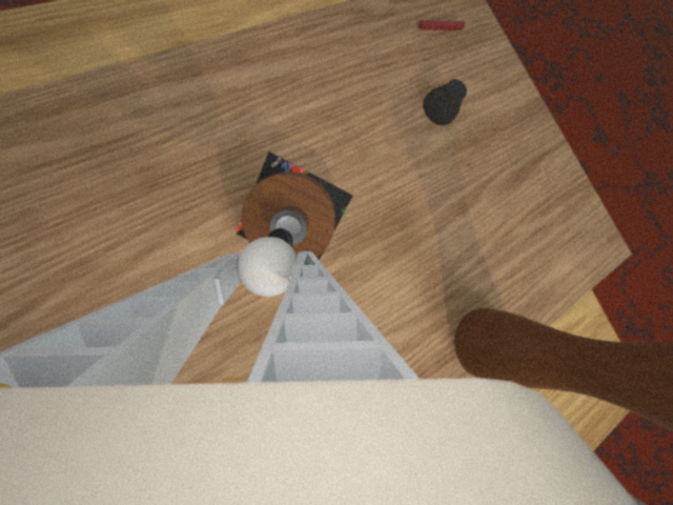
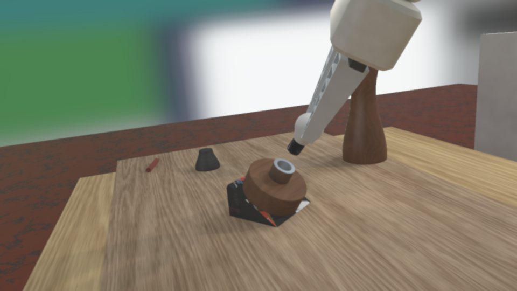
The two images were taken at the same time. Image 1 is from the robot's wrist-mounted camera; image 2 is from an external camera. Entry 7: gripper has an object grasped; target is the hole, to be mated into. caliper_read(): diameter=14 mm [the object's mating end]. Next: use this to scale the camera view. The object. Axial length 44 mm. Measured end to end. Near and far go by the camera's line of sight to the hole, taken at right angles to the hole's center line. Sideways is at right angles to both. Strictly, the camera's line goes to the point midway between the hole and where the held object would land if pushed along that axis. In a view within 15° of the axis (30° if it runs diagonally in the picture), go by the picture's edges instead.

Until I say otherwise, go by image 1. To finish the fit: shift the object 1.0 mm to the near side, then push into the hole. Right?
No. Tilt the object's tail end 4 degrees left and 6 degrees to the near side, pivoting on its leading end. Then make that move, and guide it straight in.
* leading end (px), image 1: [281, 239]
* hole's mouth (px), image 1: [288, 228]
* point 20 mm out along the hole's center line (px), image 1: [282, 238]
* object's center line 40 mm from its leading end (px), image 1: [264, 277]
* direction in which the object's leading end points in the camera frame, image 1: [0.01, -0.46, 0.89]
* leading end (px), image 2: [292, 151]
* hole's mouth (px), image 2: [284, 165]
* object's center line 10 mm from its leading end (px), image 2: [298, 143]
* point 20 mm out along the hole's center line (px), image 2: [292, 150]
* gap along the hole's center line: 19.7 mm
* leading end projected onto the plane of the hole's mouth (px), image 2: [285, 166]
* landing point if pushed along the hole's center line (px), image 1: [287, 229]
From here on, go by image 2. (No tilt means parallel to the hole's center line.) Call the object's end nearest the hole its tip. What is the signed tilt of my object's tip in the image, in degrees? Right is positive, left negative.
-7°
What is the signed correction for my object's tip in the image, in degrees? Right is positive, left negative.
7°
